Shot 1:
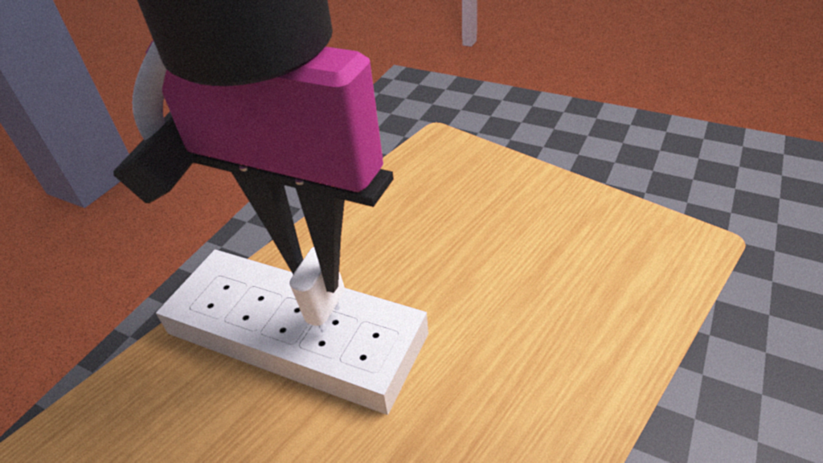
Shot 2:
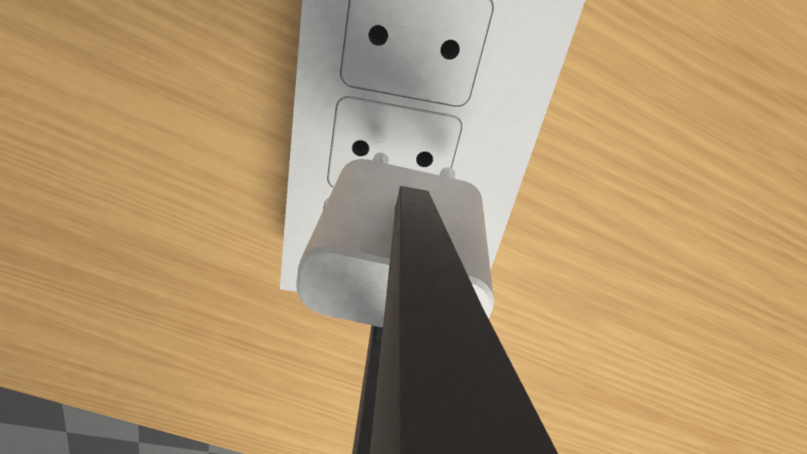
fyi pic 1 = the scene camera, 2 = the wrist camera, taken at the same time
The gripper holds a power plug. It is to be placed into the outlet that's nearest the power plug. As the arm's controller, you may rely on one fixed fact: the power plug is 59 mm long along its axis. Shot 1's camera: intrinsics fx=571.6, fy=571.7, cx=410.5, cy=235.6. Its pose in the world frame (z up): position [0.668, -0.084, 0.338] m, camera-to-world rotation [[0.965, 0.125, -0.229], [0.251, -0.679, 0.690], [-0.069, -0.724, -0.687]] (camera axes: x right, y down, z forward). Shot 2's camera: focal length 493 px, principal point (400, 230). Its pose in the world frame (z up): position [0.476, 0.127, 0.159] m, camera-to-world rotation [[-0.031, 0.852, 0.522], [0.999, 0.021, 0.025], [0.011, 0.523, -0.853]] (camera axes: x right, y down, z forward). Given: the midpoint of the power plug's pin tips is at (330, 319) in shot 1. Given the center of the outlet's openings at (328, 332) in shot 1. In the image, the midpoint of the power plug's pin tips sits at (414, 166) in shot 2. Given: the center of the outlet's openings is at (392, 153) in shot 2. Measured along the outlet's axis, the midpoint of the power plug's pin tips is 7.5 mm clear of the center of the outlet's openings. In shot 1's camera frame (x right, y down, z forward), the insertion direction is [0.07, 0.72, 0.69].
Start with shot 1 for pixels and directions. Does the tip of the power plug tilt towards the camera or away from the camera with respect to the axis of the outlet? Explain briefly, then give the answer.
If it were straight, the power plug would be seen about 40° from end-on
It's seen about 35° from end-on
Its rear end leans 40 - 35 = 5° towards the camera, so its tip points away from the camera
Answer: Away

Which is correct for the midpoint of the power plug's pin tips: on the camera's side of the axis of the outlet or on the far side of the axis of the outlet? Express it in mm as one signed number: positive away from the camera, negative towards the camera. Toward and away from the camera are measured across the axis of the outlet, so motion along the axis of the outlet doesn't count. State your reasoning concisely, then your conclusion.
Shot 1: tip at (330, 319), outlet at (328, 332)
Shot 2: tip at (414, 166), outlet at (392, 153)
Let g be the gap along the axis, d the offset away from shot 1's camera, and s the offset to the right in shot 1
s ≈ 3.6 mm
In shot 1 it looks 8.5 mm out along the axis: 0.63 g + 0.78 d - 0.01 s = 8.5
In shot 2 it looks 3.4 mm out along the axis: 0.39 g - 0.48 d + 0.79 s = 3.4
Solving: g = 7.5 mm, d = 4.9 mm
Answer: 4.9

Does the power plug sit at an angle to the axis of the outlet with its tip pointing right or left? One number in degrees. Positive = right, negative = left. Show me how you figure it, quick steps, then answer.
Tip at (330, 319)
50 mm back along its center line: (314, 275)
If it were straight, that would be at (317, 269)
The difference has a component of 4.5 px left
At about 1.63 px/mm, that's 4.5 / 1.63 = 2.8 mm
Its rear end leans asin(2.8 / 50) = 3° that way, so its tip points right
Answer: 3

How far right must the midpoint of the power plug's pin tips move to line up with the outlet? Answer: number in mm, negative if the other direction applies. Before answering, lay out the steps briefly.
Tip at (330, 319), outlet at (328, 332)
Gap along the axis ≈ 7.5 mm
Pushed straight in, it lands at (332, 325)
Its miss has a component of 5.3 px right
Scale that way ≈ 1.47 px/mm
Offset = 5.3 / 1.47 = 3.6 mm
Answer: -3.6
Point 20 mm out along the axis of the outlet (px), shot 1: (323, 314)
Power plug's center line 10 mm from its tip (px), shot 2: (411, 181)
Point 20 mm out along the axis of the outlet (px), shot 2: (392, 184)
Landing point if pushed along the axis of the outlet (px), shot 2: (413, 155)

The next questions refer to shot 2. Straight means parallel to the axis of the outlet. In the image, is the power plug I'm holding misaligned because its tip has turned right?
Yes

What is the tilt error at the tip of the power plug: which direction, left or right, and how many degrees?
Right, 6°
